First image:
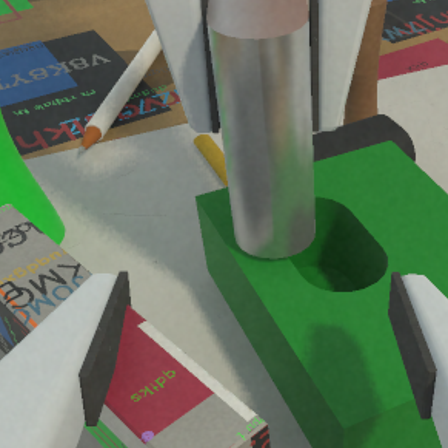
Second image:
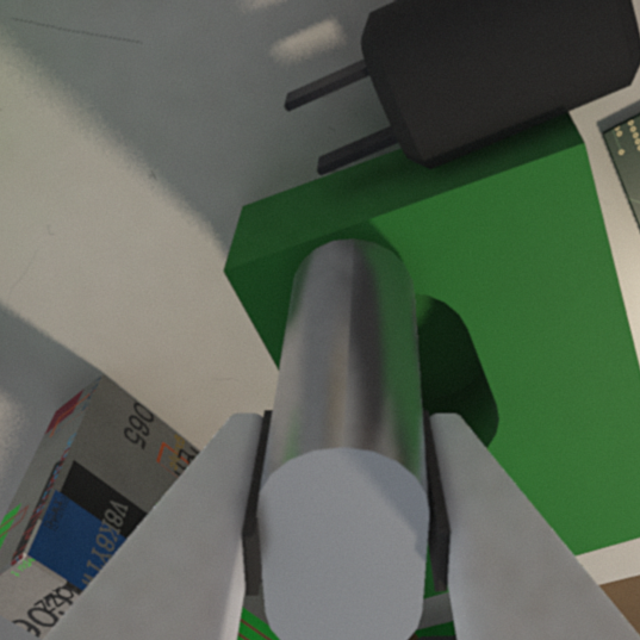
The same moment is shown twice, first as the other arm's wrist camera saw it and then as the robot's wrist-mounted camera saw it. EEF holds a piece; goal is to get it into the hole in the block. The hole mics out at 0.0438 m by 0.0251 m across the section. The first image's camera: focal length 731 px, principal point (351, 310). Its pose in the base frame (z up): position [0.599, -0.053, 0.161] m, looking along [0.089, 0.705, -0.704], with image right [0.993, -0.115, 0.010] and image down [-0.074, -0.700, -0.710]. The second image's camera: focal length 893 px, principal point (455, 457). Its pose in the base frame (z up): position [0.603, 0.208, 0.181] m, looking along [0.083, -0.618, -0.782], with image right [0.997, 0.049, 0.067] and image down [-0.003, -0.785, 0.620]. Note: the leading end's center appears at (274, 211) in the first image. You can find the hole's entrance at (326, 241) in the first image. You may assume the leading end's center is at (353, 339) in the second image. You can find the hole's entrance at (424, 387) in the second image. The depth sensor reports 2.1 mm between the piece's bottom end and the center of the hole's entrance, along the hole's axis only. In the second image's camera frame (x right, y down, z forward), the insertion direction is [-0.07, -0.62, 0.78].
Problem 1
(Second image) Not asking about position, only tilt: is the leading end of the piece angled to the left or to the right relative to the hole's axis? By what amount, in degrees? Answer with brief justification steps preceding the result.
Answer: Leading end at (353, 339)
50 mm back along its center line: (346, 514)
If it were straight, that would be at (346, 514)
The difference has a component of 0.0 px to the left
At about 6.8 px/mm, that's 0.0 / 6.8 = 0.0 mm
Its back end leans asin(0.0 / 50) = 0° that way
So: 0°

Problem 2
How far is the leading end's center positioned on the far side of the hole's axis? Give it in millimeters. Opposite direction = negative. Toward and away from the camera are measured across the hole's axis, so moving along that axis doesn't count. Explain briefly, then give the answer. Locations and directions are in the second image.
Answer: The second image: leading end at (353, 339), hole at (424, 387)
The first image: leading end at (274, 211), hole at (326, 241)
Let g be the gap along the axis, d the offset away from the second image's camera, and s the offset to the right in the second image
s ≈ -13.8 mm
In the second image it looks -10.0 mm out along the axis: 0.56 g + 0.83 d + 0.06 s = -10.0
In the first image it looks 8.7 mm out along the axis: 0.77 g - 0.63 d + 0.06 s = 8.7
Solving: g = 2.1 mm, d = -12.5 mm
So: -12.5

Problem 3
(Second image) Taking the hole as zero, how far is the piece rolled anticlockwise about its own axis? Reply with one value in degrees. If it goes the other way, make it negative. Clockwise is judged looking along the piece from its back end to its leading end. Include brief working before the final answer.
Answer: Across its leading end, its midline runs from (294, 338) to (412, 341)
Matched to the hole, that would run from (299, 357) to (409, 321)
So it's rolled about 23° clockwise
So: -23
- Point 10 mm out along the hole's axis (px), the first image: (326, 212)
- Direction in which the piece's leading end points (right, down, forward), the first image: [-0.01, 0.71, 0.70]
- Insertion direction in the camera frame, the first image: [-0.01, 0.71, 0.70]
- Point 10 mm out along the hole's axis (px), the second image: (426, 415)
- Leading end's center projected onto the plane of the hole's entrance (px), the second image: (353, 334)
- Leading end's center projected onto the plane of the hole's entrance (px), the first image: (275, 217)

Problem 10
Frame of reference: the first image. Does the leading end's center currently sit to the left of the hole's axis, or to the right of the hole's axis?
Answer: Left

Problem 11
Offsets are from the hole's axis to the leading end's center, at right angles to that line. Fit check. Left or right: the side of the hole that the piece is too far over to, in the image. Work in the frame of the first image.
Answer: Left
